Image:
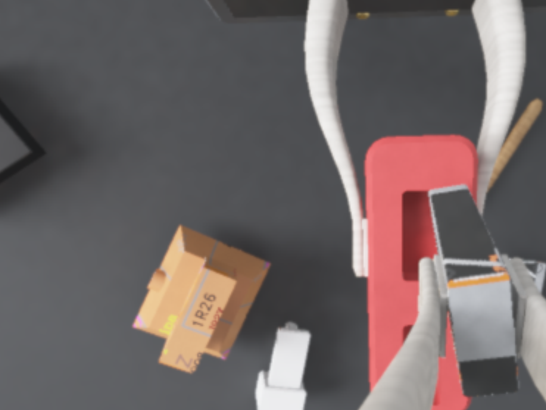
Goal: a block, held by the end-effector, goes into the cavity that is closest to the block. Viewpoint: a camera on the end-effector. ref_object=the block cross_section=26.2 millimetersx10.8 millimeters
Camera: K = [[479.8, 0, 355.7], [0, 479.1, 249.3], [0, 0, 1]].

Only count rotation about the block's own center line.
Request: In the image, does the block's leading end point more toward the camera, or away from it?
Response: away
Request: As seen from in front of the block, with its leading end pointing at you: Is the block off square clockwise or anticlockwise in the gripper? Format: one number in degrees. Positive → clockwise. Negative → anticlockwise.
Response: 9
